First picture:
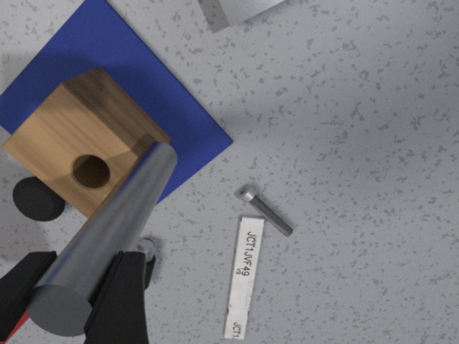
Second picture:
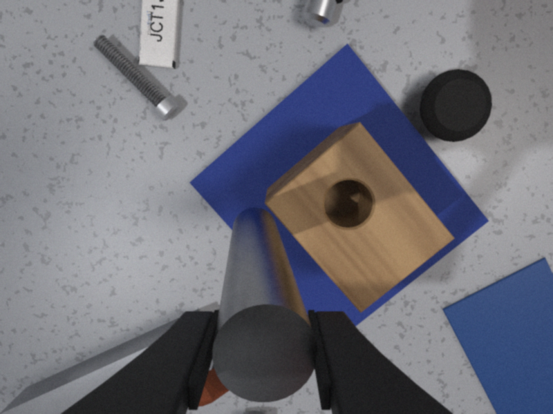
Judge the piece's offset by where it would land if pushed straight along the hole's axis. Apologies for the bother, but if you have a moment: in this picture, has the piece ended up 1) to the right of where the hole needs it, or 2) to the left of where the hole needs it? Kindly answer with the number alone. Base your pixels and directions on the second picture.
2
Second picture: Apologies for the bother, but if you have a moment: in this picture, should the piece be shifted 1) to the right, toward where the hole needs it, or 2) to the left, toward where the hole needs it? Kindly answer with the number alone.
1
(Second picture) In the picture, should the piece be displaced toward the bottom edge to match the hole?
No
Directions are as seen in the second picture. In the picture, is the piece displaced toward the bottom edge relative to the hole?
Yes
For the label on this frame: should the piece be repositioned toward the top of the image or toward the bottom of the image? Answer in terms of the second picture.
Top
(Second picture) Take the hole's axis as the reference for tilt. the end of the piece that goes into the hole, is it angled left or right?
left
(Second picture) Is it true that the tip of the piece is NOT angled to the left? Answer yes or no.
no
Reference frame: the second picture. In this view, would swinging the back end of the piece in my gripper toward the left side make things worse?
No
